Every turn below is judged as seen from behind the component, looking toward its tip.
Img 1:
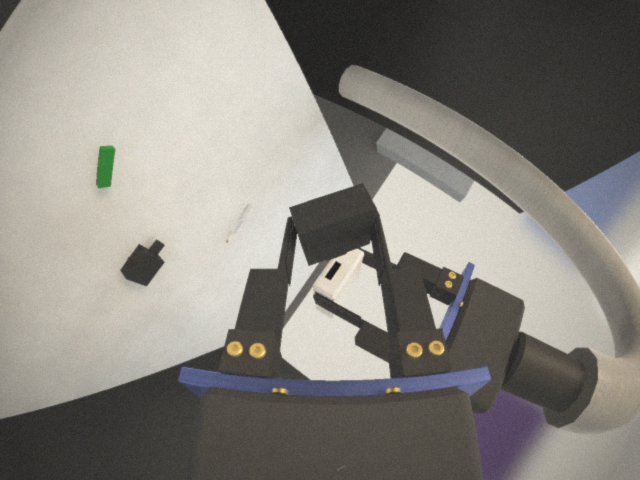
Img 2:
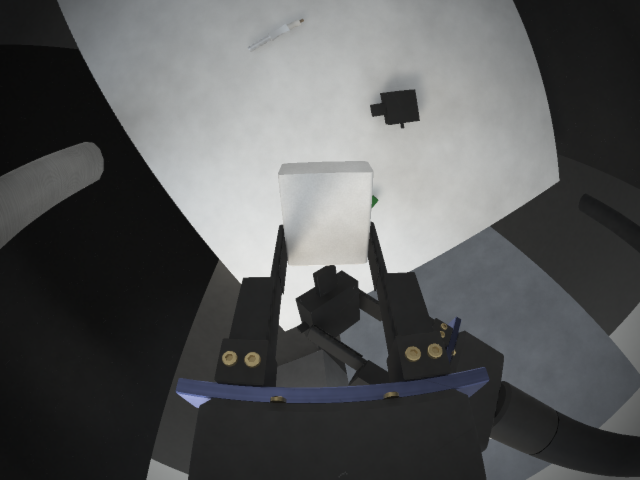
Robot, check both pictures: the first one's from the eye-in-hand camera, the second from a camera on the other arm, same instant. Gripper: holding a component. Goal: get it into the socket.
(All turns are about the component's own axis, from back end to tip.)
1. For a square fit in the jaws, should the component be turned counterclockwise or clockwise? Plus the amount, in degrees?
clockwise, 20°
